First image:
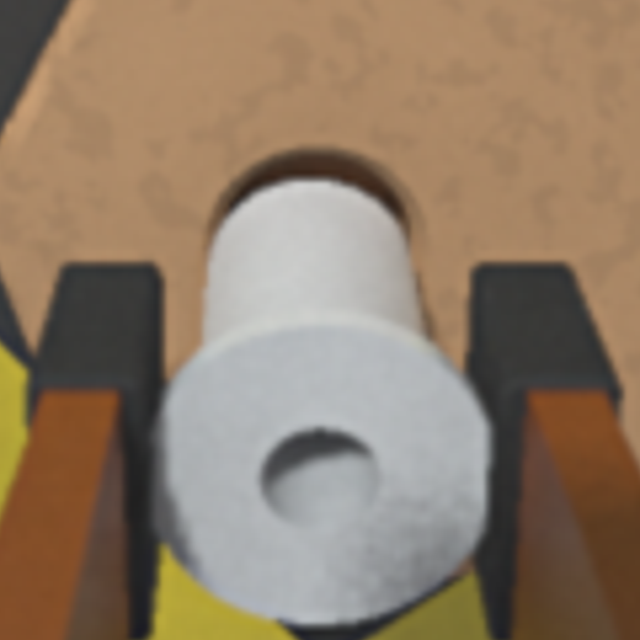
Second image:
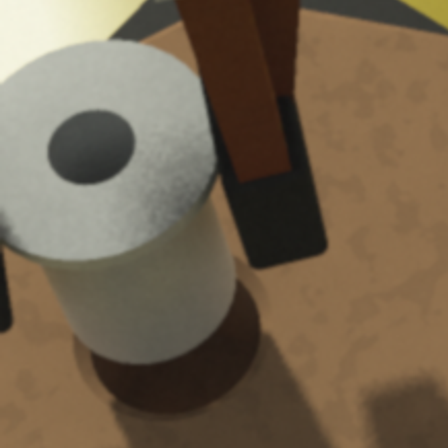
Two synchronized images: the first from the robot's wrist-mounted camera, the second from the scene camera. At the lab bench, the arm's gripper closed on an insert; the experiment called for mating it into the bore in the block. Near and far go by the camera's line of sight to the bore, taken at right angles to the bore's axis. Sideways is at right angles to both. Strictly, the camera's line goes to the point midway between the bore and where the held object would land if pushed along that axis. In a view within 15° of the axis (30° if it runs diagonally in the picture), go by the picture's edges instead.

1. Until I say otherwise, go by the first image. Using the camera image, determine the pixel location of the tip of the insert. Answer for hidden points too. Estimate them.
(309, 273)
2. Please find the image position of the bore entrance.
(316, 249)
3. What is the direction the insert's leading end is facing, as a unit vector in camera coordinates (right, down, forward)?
[0.00, -0.30, 0.95]
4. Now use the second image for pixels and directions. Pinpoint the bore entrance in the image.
(173, 330)
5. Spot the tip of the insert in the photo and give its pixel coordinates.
(149, 285)
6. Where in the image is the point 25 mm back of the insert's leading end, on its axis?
(99, 167)
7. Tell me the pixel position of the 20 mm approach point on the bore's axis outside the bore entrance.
(136, 241)
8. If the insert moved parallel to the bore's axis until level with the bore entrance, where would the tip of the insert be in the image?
(163, 318)
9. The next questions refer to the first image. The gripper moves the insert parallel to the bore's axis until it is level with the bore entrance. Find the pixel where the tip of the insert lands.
(307, 233)
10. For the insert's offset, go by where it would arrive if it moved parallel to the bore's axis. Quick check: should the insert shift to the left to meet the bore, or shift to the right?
It should shift to the right.
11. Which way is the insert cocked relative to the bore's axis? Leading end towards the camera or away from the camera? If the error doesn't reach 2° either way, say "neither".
neither
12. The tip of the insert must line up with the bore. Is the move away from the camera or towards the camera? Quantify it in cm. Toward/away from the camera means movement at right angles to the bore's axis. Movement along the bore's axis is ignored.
away, 0.17 cm
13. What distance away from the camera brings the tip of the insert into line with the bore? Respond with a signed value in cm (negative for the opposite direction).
+0.17
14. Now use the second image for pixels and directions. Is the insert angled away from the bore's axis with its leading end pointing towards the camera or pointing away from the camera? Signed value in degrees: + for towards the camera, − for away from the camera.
0.0
